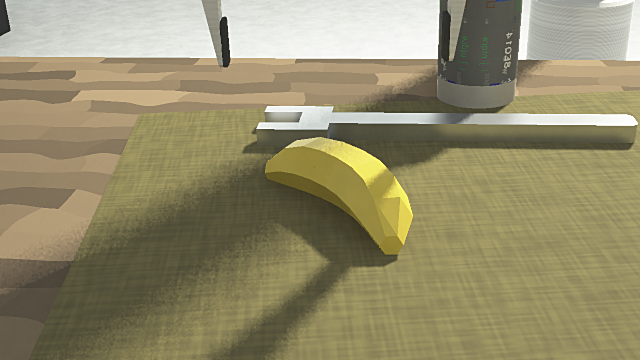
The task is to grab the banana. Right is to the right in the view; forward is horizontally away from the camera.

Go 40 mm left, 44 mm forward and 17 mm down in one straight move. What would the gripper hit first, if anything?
Nothing
